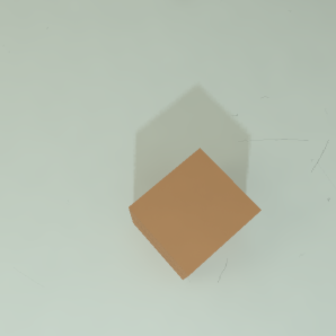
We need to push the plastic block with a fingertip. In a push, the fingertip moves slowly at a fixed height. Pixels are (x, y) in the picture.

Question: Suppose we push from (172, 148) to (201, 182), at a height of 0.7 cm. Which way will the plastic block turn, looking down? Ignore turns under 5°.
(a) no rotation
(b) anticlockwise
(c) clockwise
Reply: c
